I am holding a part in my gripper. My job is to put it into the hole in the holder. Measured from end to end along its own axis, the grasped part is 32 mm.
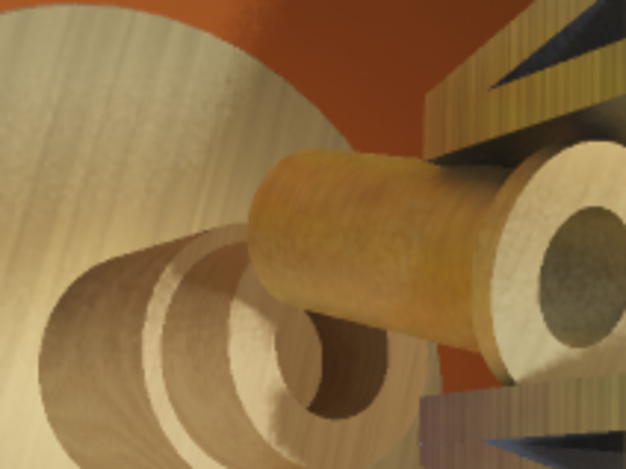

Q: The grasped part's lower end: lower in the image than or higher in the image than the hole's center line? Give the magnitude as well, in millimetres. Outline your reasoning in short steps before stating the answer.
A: Leading end at [313, 229], hole at [333, 347]
Gap along the axis ≈ 11.4 mm
Pushed straight in, it lands at [238, 249]
Its miss has a component of 115.8 px toward the top of the picture
Scale that way ≈ 10.56 px/mm
Offset = 115.8 / 10.56 = 11.0 mm
Final answer: Higher, 11.0 mm
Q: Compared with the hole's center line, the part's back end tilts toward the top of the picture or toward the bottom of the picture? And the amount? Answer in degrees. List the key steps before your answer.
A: Leading end at [313, 229]
30 mm back along its center line: [570, 274]
If it were straight, that would be at [575, 159]
The difference has a component of 112.4 px toward the bottom of the picture
At about 14.43 px/mm, that's 112.4 / 14.43 = 7.8 mm
Its back end leans asin(7.8 / 30) = 15° that way, so its leading end points toward the top of the picture
Final answer: Down, 15°
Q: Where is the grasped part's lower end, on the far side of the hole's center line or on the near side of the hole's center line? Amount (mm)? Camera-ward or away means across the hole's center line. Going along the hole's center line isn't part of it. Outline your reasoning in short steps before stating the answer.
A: Leading end at [313, 229], hole at [333, 347]
Gap along the axis ≈ 11.4 mm
Pushed straight in, it lands at [238, 249]
Its miss has a component of 72.9 px to the near side
Scale that way ≈ 8.39 px/mm
Offset = 72.9 / 8.39 = 8.7 mm
Final answer: Near side, 8.7 mm
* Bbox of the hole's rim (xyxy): [275, 275, 388, 419]
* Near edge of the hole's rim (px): [276, 361]
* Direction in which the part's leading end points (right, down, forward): [-0.63, -0.21, 0.74]
